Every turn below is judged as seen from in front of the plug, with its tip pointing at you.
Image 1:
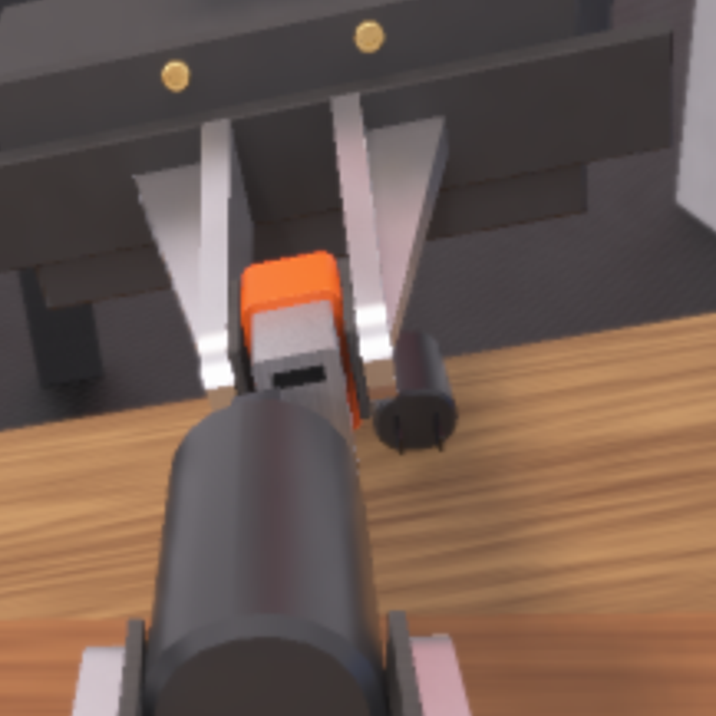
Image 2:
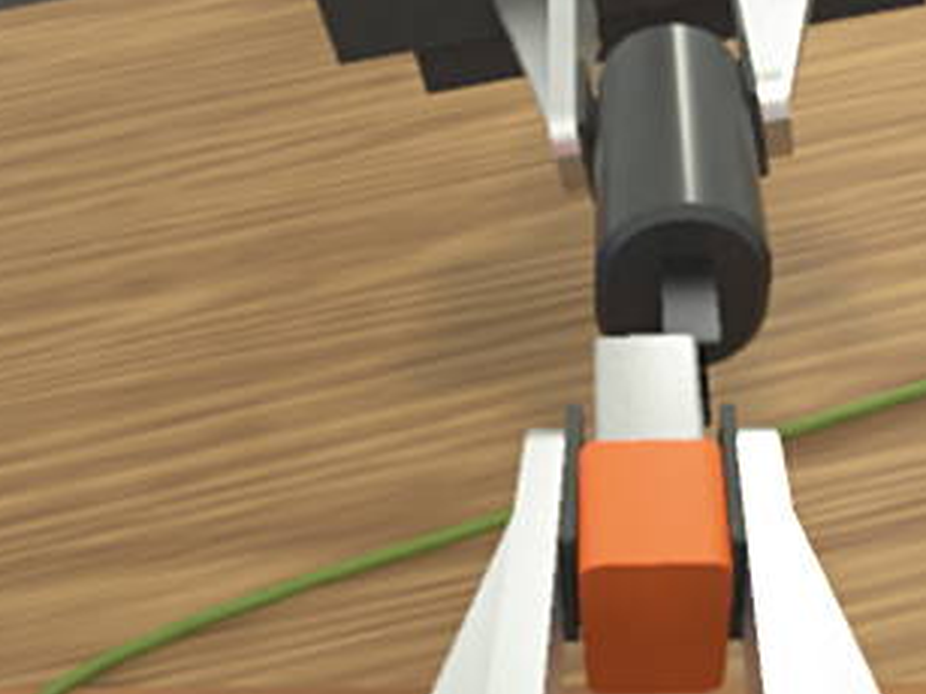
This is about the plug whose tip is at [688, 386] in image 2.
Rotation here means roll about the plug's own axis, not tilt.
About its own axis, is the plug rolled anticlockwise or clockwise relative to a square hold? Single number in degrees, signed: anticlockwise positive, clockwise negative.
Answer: -12
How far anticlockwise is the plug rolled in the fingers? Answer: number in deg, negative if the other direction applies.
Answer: -12
